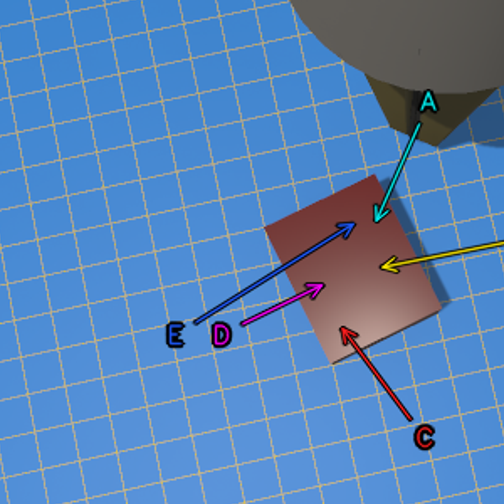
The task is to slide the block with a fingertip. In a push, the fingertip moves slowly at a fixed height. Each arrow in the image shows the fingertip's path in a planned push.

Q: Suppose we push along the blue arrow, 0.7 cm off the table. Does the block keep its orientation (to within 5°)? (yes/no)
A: no
